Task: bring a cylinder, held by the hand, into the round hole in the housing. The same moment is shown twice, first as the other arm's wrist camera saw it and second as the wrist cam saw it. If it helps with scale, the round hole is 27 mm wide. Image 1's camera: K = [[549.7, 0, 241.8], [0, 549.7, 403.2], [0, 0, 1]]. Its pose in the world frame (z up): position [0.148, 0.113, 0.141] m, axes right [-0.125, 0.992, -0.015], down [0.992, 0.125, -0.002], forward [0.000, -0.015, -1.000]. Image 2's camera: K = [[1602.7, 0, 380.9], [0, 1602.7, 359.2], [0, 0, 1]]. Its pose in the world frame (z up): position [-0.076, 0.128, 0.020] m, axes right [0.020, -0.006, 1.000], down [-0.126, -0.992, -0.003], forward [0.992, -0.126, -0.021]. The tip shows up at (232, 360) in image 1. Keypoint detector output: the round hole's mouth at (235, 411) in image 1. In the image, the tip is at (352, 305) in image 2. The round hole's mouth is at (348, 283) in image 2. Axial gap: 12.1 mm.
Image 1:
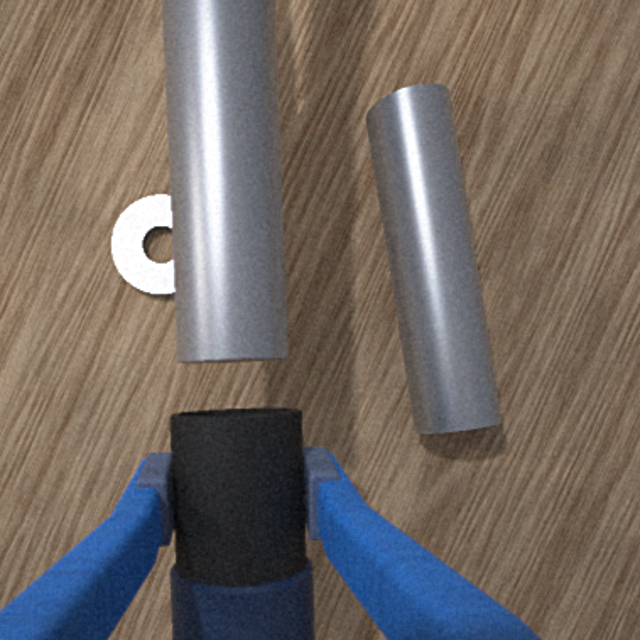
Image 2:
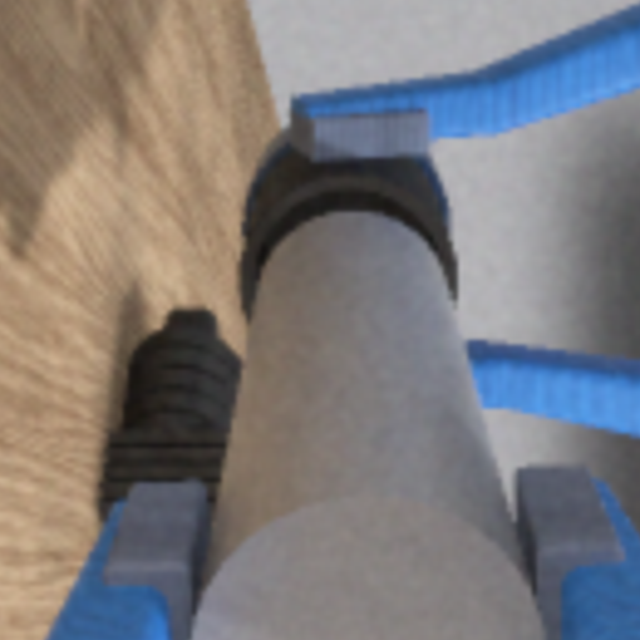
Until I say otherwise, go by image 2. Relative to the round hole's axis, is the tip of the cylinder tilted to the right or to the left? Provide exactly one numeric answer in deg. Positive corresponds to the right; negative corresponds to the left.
0
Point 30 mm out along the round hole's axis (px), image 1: (231, 284)
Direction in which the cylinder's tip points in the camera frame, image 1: [0.04, 1.00, 0.04]
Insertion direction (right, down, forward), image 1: [0.04, 1.00, 0.04]
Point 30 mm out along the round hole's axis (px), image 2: (350, 340)
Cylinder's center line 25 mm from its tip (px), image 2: (355, 359)
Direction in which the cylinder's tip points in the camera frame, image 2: [-0.03, -0.29, 0.96]
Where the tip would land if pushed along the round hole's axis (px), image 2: (352, 284)
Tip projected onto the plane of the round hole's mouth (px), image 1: (234, 412)

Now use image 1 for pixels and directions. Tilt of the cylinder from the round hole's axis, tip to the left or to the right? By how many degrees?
0°
